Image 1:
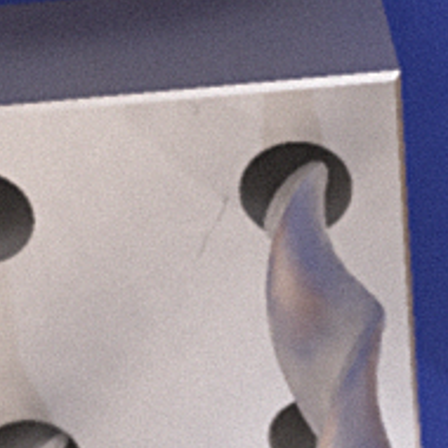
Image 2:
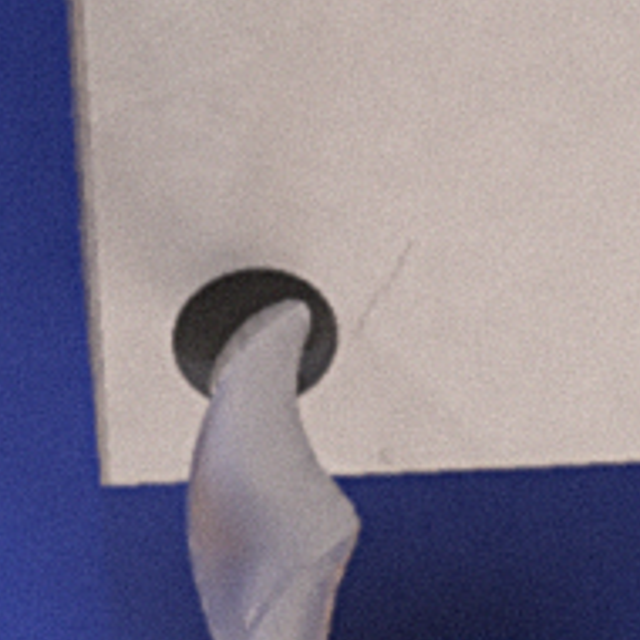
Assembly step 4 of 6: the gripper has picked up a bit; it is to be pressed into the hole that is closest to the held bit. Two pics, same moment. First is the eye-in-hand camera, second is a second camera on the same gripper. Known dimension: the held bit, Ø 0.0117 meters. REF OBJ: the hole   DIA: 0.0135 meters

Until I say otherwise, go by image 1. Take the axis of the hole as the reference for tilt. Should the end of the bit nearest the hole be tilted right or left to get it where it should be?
right
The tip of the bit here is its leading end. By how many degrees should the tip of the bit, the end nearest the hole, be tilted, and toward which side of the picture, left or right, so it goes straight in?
6° to the right
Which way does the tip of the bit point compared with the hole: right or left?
Left
